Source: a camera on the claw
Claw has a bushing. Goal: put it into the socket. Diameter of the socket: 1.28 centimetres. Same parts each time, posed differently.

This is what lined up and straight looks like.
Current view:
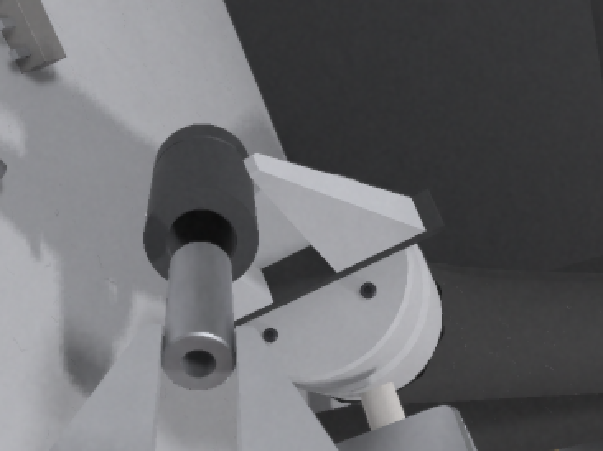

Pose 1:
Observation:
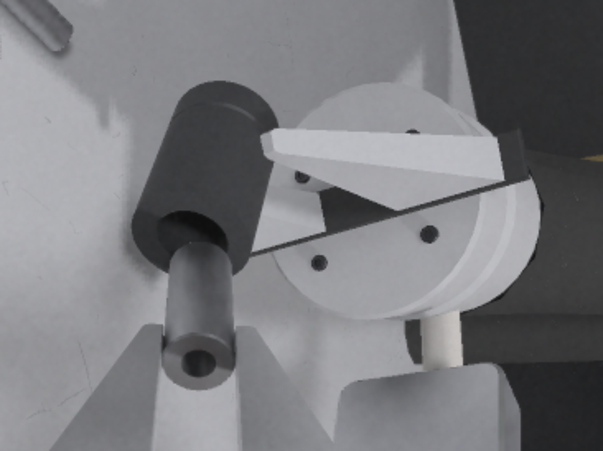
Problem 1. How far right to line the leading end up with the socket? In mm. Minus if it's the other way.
-3
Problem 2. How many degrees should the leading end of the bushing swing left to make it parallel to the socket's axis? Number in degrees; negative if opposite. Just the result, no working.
-7.6
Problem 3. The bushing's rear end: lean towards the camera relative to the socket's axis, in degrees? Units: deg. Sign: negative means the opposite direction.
18.7

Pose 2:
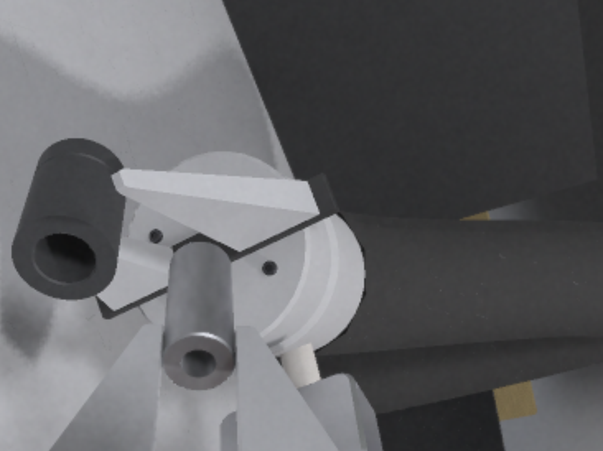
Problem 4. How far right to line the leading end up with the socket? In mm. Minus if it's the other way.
-26
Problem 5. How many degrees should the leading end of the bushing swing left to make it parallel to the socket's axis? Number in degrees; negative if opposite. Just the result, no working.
1.6
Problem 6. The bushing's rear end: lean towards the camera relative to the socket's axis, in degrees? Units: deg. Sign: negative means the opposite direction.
6.5

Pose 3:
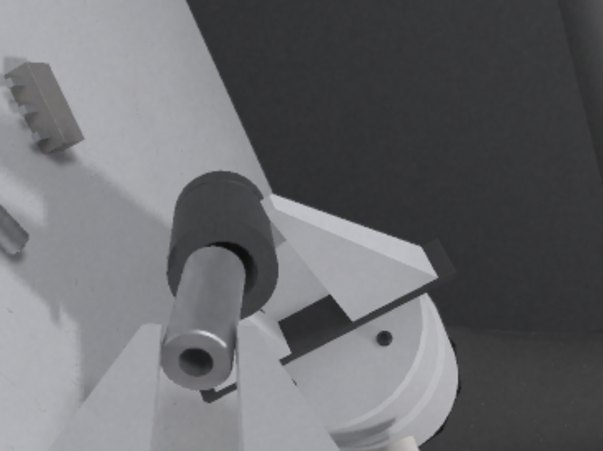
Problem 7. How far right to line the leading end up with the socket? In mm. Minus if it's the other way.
2
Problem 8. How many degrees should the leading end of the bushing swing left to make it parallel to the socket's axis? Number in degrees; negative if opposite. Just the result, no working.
6.1
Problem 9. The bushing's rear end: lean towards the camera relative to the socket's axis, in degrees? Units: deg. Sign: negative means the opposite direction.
-4.4

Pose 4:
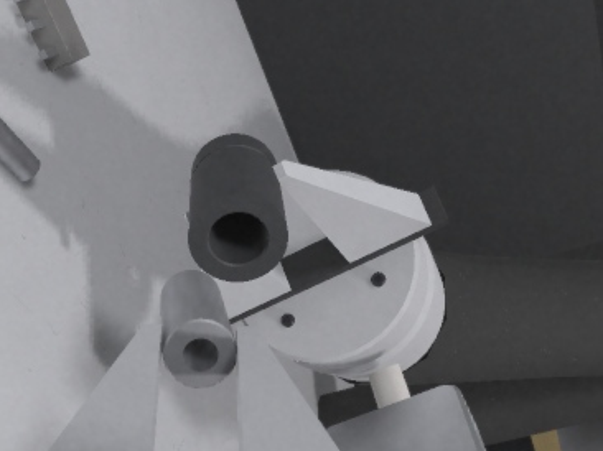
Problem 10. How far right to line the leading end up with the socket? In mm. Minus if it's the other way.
9
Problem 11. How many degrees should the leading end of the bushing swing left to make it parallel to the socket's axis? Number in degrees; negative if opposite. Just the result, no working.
-4.7
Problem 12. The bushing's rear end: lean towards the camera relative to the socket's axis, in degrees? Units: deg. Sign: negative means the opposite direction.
16.9

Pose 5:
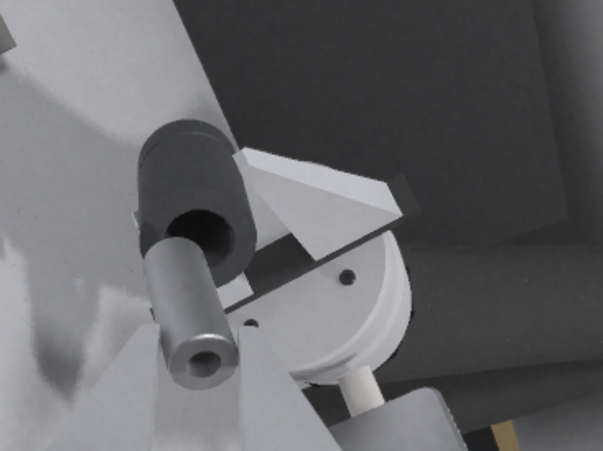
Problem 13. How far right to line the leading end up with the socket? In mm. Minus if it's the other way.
5
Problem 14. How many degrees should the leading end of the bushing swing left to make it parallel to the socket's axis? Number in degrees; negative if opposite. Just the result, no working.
-6.6
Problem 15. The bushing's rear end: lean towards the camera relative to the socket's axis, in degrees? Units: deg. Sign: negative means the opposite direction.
-2.4

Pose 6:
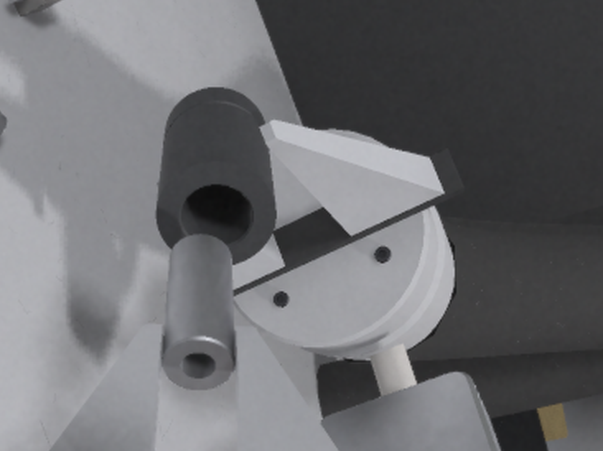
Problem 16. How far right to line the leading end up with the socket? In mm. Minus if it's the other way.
3
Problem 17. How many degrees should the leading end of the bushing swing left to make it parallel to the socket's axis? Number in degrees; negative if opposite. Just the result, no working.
0.0
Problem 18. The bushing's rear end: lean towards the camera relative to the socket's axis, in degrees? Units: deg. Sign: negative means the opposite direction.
0.0

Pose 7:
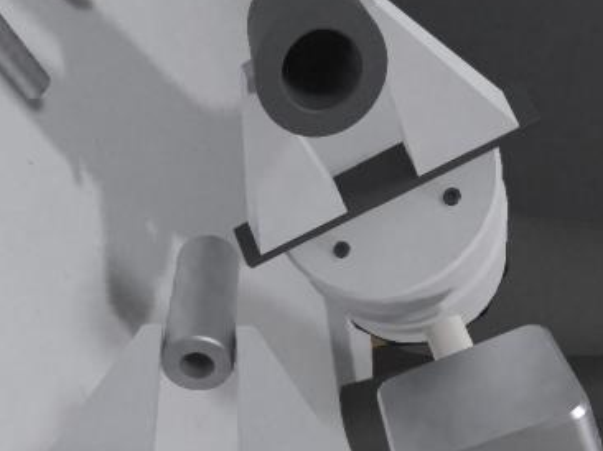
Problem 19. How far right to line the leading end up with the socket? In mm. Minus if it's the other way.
23
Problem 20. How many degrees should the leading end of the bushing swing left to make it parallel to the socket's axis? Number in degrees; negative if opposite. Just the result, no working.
4.1
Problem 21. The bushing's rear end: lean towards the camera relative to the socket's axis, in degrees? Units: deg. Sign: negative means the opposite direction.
-3.4
